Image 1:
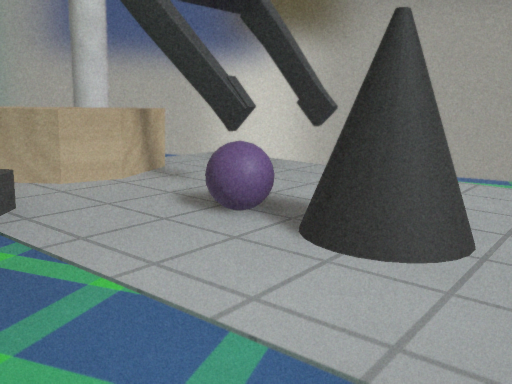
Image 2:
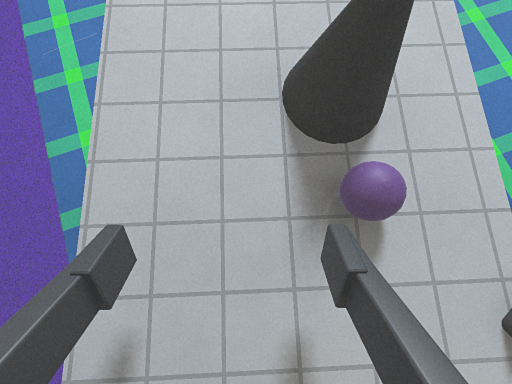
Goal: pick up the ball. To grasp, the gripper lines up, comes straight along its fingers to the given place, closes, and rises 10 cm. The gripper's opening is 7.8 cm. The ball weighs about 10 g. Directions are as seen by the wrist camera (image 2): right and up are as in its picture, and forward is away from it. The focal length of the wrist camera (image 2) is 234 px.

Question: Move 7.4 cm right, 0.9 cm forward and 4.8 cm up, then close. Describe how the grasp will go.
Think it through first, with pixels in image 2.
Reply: Open fingertips: [309, 128] and [483, 129]
Their height above the table: 4.2 cm
Way in: clear.
Between the pads: nothing. They close 1.0 cm to the side of it.
Answer: The fingers miss it, and close on air.
